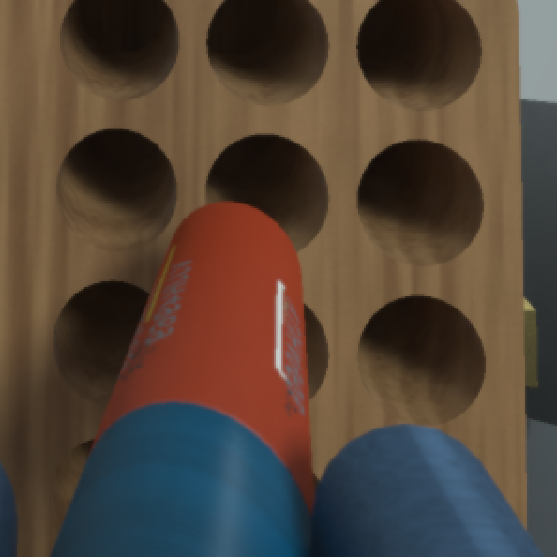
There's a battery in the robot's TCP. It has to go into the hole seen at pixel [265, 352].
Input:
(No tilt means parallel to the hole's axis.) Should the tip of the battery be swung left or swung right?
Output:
It should be swung left.
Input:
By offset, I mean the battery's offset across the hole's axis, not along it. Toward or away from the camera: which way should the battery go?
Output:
Away from the camera
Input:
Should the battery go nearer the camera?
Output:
No
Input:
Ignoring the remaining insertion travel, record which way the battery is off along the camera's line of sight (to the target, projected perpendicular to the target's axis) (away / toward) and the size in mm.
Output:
Toward, 20.9 mm
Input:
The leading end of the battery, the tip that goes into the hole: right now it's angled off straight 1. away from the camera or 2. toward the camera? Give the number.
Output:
1
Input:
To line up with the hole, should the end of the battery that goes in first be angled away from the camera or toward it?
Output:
toward
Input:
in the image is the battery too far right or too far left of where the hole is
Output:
too far left
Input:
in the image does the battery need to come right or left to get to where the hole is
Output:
right
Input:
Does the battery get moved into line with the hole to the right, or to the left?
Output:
right
